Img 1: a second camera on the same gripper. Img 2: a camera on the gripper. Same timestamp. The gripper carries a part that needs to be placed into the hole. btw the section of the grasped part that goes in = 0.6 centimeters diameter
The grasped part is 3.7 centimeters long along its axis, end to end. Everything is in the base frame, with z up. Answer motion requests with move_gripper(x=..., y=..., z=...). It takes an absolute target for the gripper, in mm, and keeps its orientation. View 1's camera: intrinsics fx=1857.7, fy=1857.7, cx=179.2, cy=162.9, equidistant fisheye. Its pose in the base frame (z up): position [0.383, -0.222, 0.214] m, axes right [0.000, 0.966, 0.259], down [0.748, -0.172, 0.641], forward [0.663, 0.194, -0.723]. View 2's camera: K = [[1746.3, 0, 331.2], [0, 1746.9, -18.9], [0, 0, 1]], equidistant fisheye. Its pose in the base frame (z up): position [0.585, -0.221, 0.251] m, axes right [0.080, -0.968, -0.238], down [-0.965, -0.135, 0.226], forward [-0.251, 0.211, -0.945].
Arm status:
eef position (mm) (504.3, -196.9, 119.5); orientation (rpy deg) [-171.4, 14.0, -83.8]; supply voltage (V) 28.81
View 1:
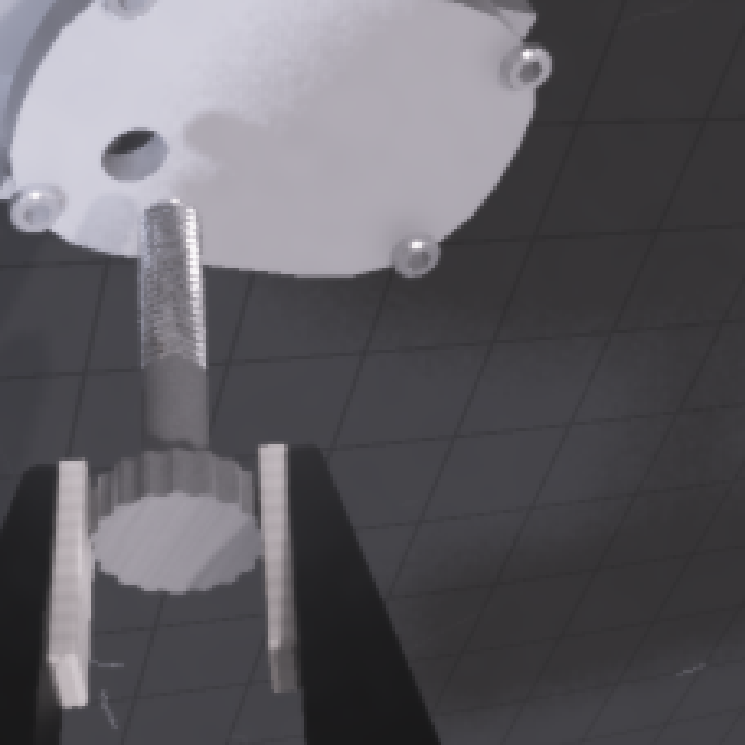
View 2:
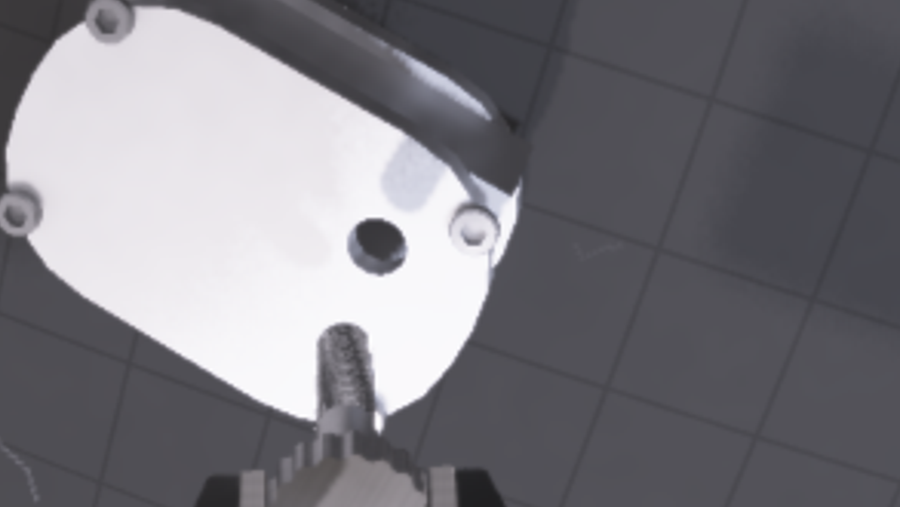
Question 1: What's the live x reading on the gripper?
504.3 mm

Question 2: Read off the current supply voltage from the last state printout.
28.81 V

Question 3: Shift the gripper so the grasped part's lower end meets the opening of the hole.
move_gripper(x=509.4, y=-196.5, z=104.0)

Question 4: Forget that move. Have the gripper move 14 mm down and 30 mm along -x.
move_gripper(x=474.3, y=-196.9, z=105.5)
